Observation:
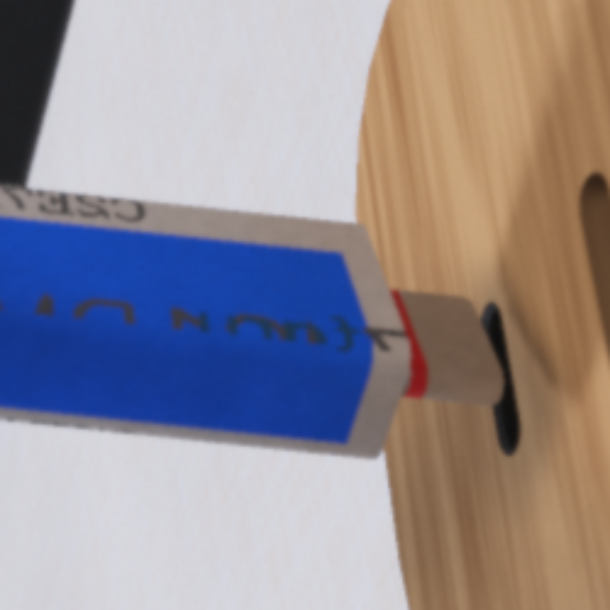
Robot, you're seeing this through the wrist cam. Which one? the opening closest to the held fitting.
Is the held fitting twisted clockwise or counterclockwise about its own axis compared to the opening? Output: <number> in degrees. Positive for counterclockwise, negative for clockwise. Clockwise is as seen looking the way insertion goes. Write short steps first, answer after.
Across its tip, its midline runs from [475, 366] to [486, 334]
Matched to the opening, that would run from [473, 358] to [488, 342]
So it's rolled about 28° counterclockwise
So: 28
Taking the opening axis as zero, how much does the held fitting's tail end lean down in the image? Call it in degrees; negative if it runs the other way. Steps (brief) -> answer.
Tip at [481, 350]
20 mm back along its center line: [88, 308]
If it were straight, that would be at [90, 327]
The difference has a component of 18.3 px up in the image
At about 20.01 px/mm, that's 18.3 / 20.01 = 0.9 mm
Its tail end leans asin(0.9 / 20) = 3° that way, so its tip points down in the image
So: -3
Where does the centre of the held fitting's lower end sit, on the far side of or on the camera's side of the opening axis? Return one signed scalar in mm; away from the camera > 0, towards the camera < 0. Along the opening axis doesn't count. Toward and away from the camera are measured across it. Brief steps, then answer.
Tip at [481, 350], opening at [499, 377]
Gap along the axis ≈ 2.4 mm
Pushed straight in, it lands at [527, 353]
Its miss has a component of 27.5 px towards the camera
Scale that way ≈ 8.53 px/mm
Offset = 27.5 / 8.53 = 3.2 mm
So: -3.2
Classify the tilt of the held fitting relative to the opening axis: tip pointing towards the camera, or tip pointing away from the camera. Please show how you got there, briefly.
If it were straight, the held fitting would be seen about 67° from end-on
It's seen about 69° from end-on
Its tail end leans 69 - 67 = 2° away from the camera, so its tip points towards the camera
So: towards
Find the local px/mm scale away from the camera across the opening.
8.3
